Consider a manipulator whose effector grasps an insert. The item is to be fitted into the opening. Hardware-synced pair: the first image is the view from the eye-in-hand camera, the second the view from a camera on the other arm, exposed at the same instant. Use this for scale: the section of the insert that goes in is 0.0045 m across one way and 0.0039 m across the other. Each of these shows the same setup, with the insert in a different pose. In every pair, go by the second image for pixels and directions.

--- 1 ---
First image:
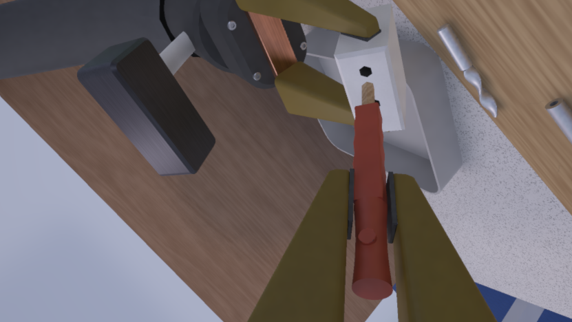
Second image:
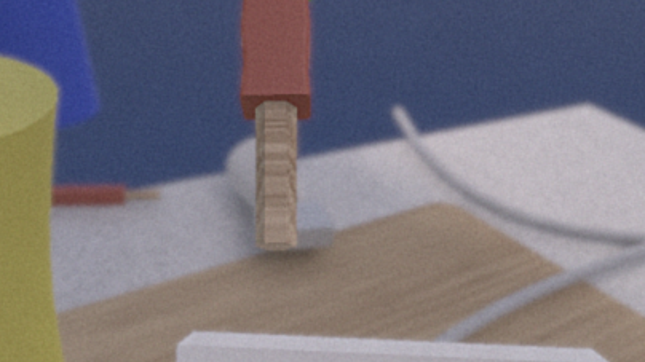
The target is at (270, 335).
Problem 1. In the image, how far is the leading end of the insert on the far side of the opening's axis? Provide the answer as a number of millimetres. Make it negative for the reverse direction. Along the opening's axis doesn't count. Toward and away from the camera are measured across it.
1.7

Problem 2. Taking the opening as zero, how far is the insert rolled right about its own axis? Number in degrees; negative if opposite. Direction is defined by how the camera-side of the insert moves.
-0.2

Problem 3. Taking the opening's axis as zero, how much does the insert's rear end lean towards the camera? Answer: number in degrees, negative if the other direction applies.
-6.2
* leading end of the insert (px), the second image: (276, 246)
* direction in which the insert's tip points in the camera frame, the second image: [0.00, 0.99, -0.15]

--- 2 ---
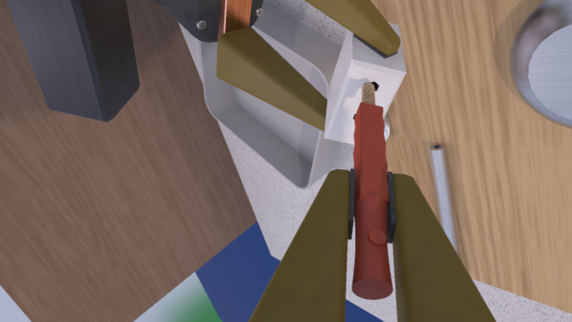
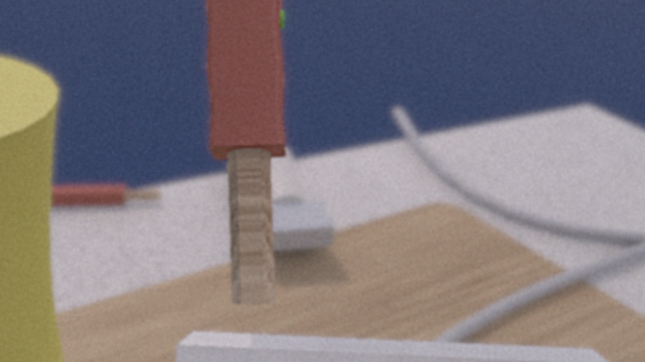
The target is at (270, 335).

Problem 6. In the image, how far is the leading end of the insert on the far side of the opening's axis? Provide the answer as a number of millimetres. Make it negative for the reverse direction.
-2.2

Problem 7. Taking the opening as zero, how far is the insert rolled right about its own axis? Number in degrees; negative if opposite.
0.9

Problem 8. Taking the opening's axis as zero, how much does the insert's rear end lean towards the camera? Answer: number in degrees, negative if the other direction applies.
1.8
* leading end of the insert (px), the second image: (253, 304)
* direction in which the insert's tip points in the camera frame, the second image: [0.03, 1.00, -0.01]

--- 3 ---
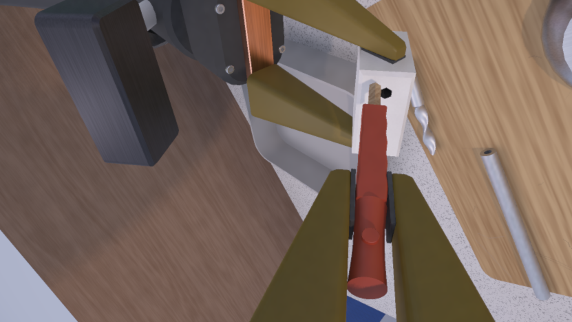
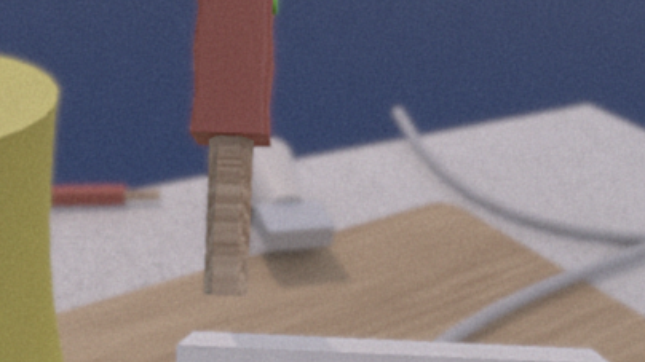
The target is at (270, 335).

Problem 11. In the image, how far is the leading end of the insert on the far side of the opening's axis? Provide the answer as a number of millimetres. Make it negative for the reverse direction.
-4.1

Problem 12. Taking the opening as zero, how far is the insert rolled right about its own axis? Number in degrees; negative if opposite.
0.0

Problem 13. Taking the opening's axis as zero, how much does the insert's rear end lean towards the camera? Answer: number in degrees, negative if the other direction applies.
2.7
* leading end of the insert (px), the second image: (225, 295)
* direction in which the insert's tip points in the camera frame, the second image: [-0.04, 1.00, 0.00]

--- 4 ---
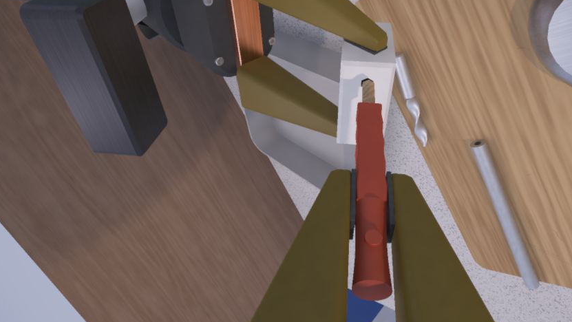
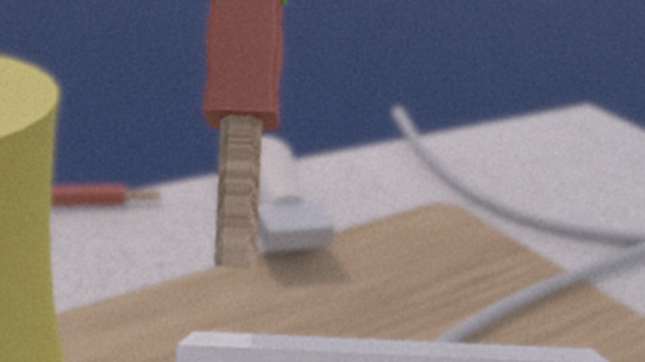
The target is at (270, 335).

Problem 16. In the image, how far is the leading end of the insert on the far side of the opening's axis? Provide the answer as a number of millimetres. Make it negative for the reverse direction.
0.2

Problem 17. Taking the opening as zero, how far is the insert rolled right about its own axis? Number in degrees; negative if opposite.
-0.4

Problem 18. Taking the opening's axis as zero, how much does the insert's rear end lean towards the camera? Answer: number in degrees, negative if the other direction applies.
0.0
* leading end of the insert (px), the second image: (234, 266)
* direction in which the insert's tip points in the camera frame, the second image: [-0.04, 1.00, -0.04]

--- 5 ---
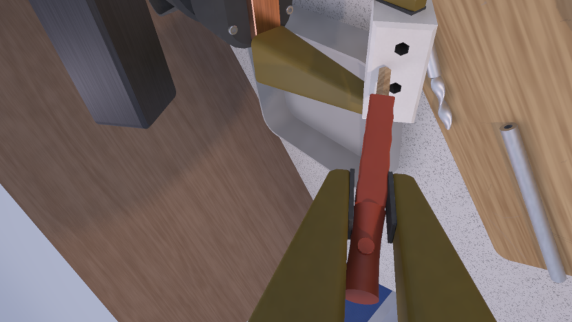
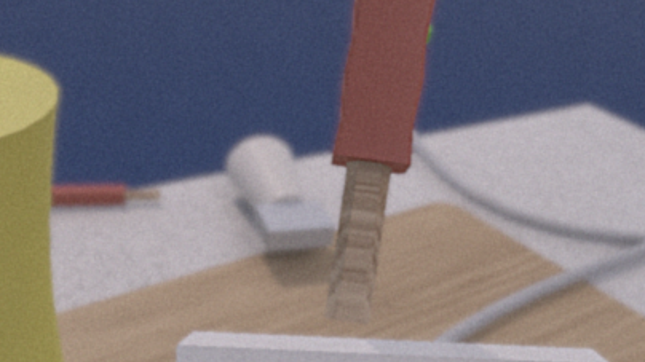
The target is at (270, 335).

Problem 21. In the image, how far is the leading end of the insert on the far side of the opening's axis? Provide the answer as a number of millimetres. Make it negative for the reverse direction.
-4.4

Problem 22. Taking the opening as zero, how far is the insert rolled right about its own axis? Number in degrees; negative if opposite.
0.0

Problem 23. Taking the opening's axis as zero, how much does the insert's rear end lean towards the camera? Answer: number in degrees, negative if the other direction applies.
3.6
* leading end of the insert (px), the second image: (346, 321)
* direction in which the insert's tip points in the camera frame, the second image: [-0.14, 0.99, 0.02]
